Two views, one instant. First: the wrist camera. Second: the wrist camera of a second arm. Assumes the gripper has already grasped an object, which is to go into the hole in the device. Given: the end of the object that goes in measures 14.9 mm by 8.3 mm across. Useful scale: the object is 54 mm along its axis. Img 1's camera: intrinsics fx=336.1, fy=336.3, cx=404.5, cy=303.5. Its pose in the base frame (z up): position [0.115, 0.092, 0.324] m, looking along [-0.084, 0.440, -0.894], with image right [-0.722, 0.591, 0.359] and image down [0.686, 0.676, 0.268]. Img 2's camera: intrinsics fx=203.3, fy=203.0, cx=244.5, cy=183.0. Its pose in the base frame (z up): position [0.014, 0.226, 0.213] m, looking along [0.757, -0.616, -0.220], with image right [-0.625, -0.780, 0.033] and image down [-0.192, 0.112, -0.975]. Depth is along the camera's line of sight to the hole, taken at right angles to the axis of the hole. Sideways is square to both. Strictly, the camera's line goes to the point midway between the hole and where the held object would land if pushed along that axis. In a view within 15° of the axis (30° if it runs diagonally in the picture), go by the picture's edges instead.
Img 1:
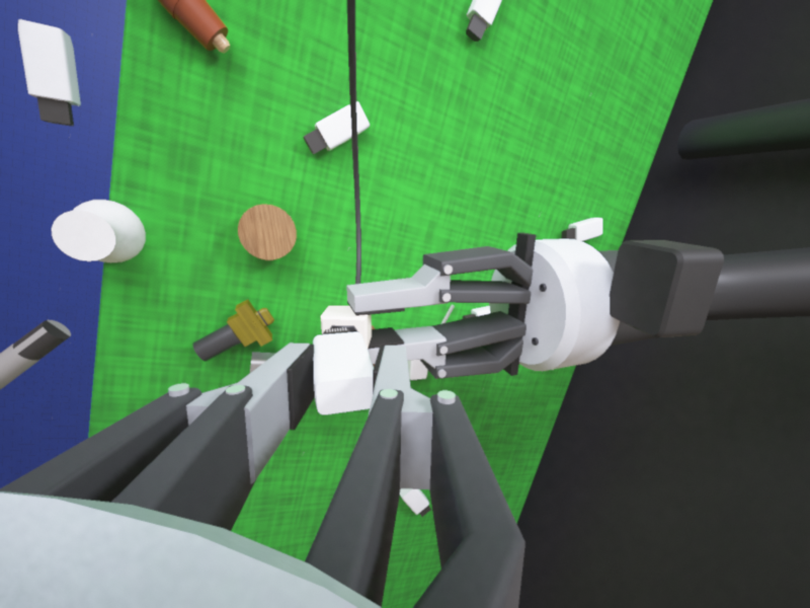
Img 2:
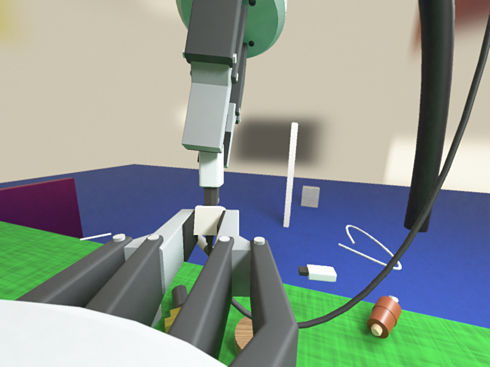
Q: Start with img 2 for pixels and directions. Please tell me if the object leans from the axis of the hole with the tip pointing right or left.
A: Right

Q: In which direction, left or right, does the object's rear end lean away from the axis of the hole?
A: Left

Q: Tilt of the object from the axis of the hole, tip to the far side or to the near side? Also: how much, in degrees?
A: 15.9 degrees to the far side

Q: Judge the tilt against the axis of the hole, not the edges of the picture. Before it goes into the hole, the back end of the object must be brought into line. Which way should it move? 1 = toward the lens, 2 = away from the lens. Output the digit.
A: 2

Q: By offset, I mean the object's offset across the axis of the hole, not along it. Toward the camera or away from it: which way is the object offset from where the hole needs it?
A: Away

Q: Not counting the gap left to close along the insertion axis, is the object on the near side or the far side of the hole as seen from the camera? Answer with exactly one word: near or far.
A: far

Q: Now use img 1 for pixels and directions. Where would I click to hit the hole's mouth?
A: (343, 334)

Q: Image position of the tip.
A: (336, 336)

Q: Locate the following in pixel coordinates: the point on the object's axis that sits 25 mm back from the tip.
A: (340, 358)

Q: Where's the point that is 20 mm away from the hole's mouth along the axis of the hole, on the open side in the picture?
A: (334, 351)

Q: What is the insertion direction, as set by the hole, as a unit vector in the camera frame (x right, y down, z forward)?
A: [0.02, -0.30, 0.95]

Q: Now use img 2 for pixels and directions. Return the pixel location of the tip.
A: (211, 204)

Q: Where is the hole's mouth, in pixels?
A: (211, 206)

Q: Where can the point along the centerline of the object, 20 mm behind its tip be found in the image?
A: (211, 176)

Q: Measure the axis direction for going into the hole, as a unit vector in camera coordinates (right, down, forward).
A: [-0.02, 0.99, -0.17]

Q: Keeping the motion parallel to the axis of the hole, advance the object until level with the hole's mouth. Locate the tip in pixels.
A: (211, 207)

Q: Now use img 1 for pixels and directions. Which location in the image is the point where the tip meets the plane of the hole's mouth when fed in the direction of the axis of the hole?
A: (337, 334)
